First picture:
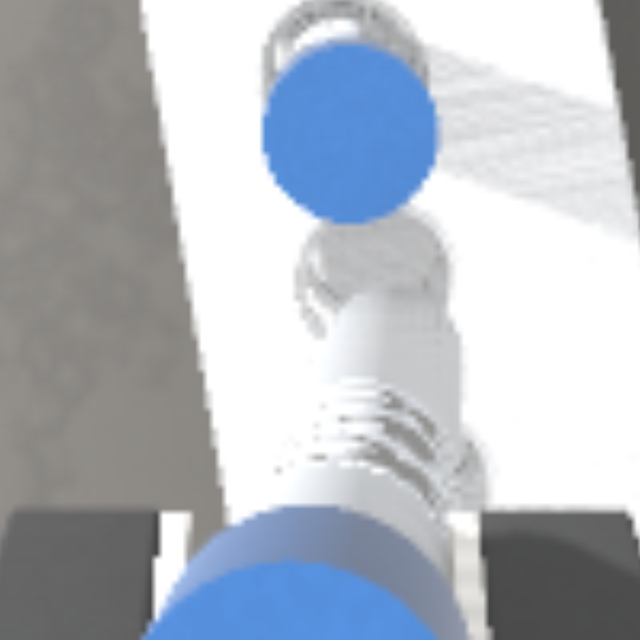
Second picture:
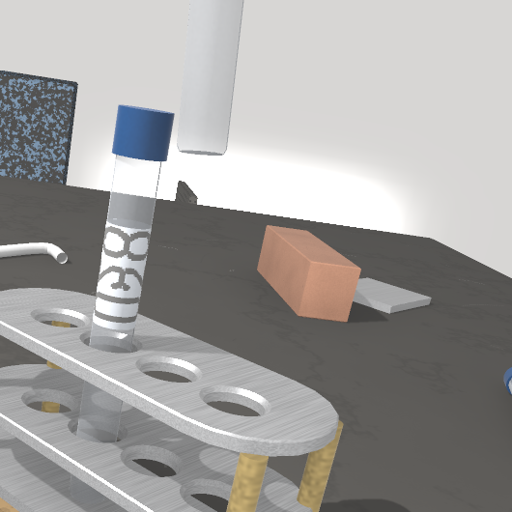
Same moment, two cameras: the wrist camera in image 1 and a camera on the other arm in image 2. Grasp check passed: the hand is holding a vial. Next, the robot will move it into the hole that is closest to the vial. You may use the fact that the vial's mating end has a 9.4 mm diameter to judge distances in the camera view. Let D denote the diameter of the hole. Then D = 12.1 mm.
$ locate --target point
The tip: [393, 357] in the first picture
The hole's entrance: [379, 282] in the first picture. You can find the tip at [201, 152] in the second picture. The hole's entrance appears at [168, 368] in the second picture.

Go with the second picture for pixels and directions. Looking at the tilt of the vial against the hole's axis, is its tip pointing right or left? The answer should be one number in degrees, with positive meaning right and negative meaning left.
+5

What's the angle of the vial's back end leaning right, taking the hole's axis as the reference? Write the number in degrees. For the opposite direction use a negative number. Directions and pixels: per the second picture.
-5

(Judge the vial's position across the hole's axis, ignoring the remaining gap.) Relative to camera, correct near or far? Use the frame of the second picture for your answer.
Near

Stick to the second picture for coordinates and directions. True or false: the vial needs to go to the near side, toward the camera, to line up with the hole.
True
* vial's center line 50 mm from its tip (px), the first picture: [354, 506]
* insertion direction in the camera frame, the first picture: [0.00, 0.08, 1.00]
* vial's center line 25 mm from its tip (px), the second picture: [216, 5]
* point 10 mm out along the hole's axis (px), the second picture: [177, 323]
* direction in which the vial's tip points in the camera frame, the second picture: [-0.07, 0.93, 0.36]
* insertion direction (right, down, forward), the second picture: [-0.15, 0.92, 0.36]
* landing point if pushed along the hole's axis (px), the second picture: [162, 365]
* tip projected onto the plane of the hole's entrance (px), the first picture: [378, 258]

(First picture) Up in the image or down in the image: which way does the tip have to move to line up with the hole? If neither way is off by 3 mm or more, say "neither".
neither

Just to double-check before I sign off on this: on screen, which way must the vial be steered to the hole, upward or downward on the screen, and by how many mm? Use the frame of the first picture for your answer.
Downward, 1.9 mm

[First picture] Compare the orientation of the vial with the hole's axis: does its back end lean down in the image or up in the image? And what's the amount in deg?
up, 3 deg
